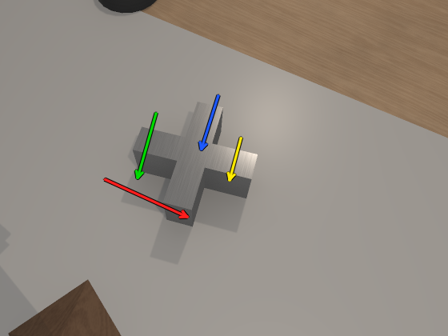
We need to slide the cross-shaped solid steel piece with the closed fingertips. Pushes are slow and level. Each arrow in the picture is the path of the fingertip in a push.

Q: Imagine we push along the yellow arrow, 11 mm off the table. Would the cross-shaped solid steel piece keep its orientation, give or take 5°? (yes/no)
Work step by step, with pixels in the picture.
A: The push goes from (240, 138) to (229, 179).
In the picture, it goes mostly down.
The center of mass is at (195, 163).
The push's line passes right of the center of mass.
Pushing down, right of the center of mass, turns it clockwise.
Answer: no
